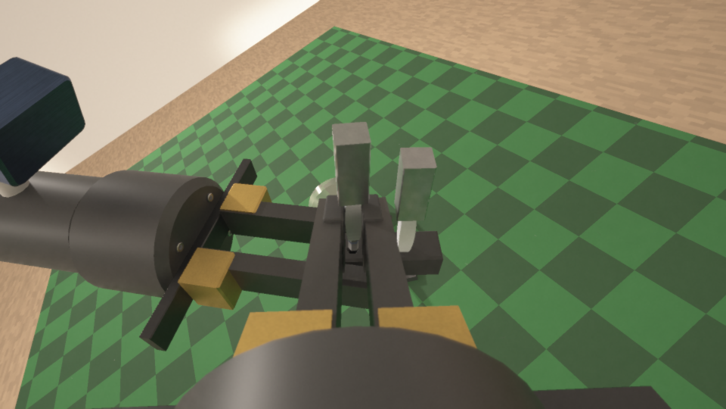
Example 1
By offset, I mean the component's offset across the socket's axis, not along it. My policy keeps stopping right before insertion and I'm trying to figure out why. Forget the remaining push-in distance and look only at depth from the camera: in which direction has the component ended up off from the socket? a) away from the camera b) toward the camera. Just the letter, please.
b
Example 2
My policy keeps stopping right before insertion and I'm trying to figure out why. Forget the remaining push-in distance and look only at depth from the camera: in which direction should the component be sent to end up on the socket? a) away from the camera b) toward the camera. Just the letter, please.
a
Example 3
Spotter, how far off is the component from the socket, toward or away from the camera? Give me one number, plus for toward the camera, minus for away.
+1.6 mm
